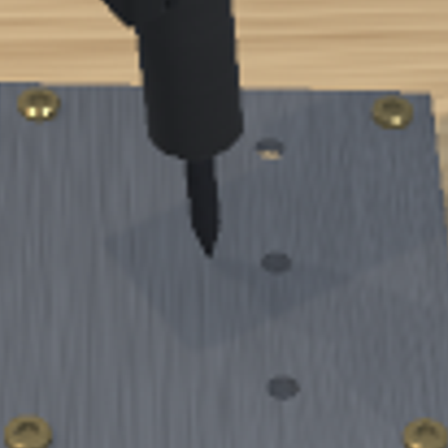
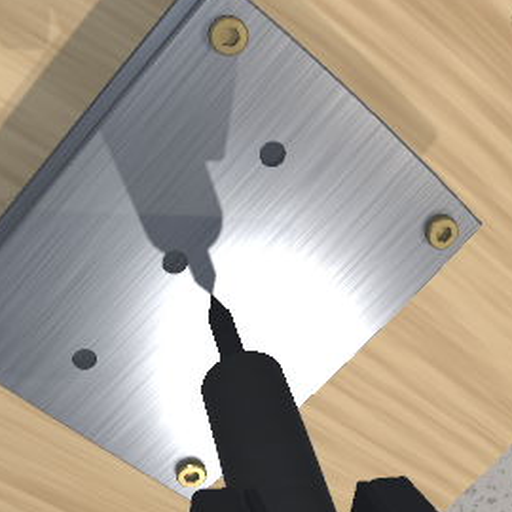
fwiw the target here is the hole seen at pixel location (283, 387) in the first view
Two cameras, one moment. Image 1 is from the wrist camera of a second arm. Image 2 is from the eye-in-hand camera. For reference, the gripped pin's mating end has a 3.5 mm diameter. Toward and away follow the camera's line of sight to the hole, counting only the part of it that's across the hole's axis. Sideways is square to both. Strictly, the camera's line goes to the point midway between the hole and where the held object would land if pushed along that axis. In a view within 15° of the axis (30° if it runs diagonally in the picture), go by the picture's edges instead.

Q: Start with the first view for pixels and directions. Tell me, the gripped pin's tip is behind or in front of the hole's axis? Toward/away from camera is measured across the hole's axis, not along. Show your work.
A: The first view: leading end at (209,257), hole at (283,387)
The second view: leading end at (212,295), hole at (272,154)
Let g be the gap along the axis, d the offset away from the first view's camera, and s the offset to the right in the first view
s ≈ -9.6 mm
In the first view it looks 15.1 mm out along the axis: 0.7 g + 0.72 d + 0.02 s = 15.1
In the second view it looks -19.3 mm across the axis (right is positive): -0.99 d - 0.16 s = -19.3
Solving: g = 0.2 mm, d = 21.0 mm
Answer: Behind

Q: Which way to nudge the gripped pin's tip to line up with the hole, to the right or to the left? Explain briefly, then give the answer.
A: Leading end at (209,257), hole at (283,387)
Gap along the axis ≈ 0.2 mm
Pushed straight in, it lands at (209,258)
Its miss has a component of 81.8 px to the left
Scale that way ≈ 8.52 px/mm
Offset = 81.8 / 8.52 = 9.6 mm
Answer: Right

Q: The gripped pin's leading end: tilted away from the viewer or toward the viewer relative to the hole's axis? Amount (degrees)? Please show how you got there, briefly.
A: If it were straight, the gripped pin would be seen about 47° from end-on
It's seen about 49° from end-on
Its rear end leans 49 - 47 = 2° away from the viewer, so its leading end points toward the viewer
Answer: Toward, 2°
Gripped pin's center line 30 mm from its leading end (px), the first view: (188,58)
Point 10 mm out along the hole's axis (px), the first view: (287,327)
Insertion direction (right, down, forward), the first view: [-0.11, 0.70, 0.71]
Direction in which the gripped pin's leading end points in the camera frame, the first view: [0.01, 0.73, 0.68]
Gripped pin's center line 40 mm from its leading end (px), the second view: (280,503)
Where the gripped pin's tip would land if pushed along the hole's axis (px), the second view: (212,295)
